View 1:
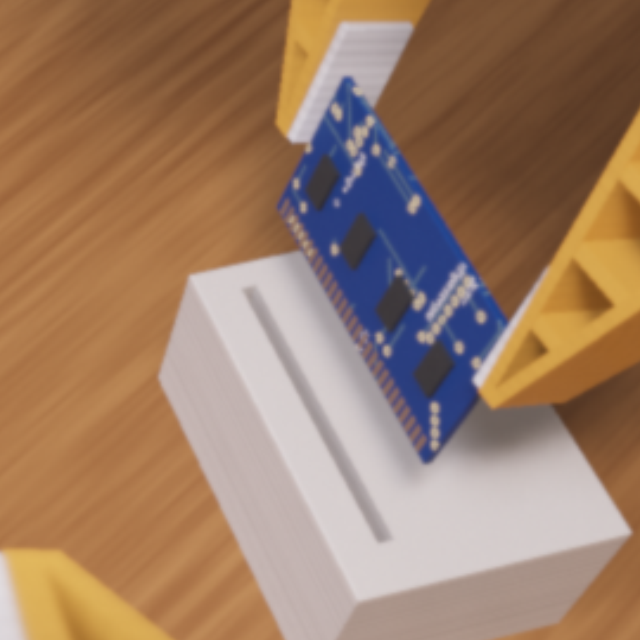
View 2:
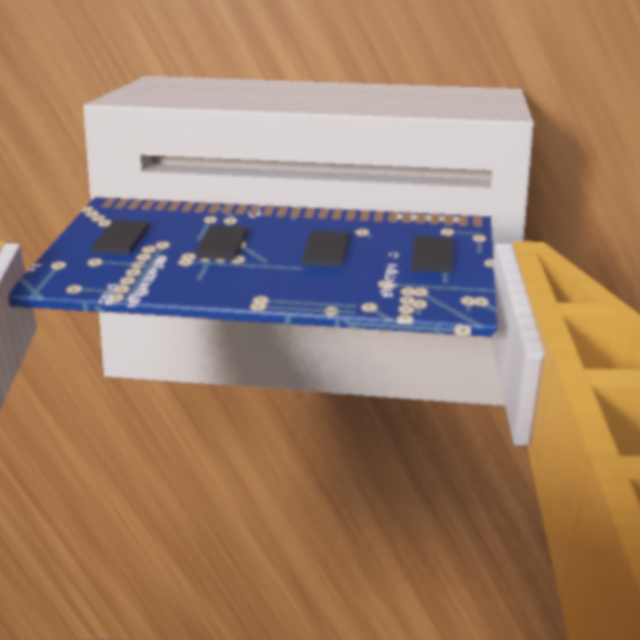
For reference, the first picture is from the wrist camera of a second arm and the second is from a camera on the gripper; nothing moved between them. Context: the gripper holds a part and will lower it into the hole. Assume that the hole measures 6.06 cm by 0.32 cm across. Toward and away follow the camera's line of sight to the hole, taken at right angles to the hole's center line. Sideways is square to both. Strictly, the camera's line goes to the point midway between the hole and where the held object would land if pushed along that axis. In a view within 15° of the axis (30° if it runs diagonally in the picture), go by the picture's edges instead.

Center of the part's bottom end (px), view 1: [349, 329]
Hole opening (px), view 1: [314, 408]
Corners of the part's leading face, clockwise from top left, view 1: [277, 211], [285, 210], [428, 459], [420, 461]
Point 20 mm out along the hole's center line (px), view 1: [344, 340]
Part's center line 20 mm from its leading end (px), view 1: [398, 249]
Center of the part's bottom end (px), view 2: [288, 210]
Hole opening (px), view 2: [312, 171]
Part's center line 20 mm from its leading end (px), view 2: [262, 273]
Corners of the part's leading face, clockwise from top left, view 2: [100, 195], [485, 214], [484, 224], [102, 205]
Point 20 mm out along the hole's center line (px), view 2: [292, 204]
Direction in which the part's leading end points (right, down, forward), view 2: [0.12, -0.45, 0.89]
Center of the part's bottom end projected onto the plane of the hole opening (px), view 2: [312, 171]
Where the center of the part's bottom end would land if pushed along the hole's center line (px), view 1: [314, 407]
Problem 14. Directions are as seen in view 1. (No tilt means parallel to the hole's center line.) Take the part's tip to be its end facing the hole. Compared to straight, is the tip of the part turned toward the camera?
Yes
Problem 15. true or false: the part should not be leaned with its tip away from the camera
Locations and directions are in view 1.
false
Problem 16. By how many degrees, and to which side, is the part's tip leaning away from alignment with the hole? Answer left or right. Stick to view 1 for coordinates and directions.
5.3 degrees, left
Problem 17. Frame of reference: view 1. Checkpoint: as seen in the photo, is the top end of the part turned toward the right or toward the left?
right
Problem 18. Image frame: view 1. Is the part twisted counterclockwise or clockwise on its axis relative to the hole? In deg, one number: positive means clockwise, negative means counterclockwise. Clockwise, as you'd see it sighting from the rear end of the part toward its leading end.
0.0
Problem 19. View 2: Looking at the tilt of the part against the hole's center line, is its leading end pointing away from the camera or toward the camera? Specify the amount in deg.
Toward, 6.4 degrees
